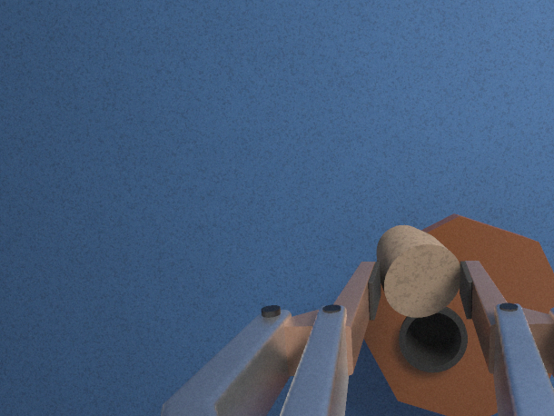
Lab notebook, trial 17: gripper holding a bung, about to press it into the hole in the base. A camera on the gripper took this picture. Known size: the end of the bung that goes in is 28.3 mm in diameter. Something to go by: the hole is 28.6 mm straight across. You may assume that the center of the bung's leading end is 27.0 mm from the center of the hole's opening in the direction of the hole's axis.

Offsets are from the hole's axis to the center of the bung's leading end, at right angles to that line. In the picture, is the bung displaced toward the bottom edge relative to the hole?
No

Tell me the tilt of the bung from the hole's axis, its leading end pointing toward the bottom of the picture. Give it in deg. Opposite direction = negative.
-15.6

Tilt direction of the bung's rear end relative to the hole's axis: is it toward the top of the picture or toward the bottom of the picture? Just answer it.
down

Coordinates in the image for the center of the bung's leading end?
(401, 248)

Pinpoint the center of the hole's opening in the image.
(433, 339)

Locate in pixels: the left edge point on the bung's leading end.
(376, 251)

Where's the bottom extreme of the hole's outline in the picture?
(433, 366)

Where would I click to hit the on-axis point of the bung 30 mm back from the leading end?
(421, 279)

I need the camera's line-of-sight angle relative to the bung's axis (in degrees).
27.0°

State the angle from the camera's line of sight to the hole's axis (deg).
18.8°

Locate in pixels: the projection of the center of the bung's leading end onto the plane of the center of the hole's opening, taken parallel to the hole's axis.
(403, 242)

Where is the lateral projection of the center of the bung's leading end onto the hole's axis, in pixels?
(435, 359)
